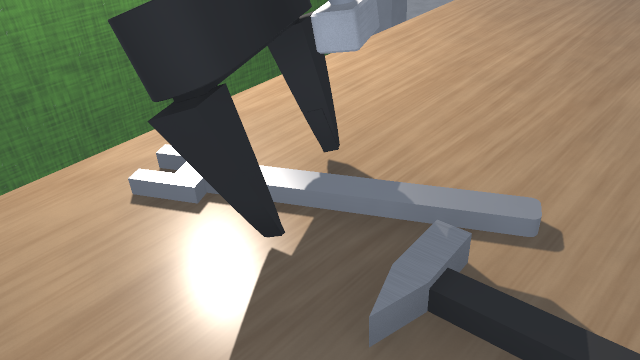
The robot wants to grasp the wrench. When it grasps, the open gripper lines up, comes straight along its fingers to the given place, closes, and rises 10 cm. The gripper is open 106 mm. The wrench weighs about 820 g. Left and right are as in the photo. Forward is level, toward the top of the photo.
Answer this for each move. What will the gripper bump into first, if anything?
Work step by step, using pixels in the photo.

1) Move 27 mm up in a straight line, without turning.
Path of the gripper's tip: (306, 187) to (304, 154)
Height above the table: 8 mm to 35 mm
Nothing is in the way.
Answer: Nothing
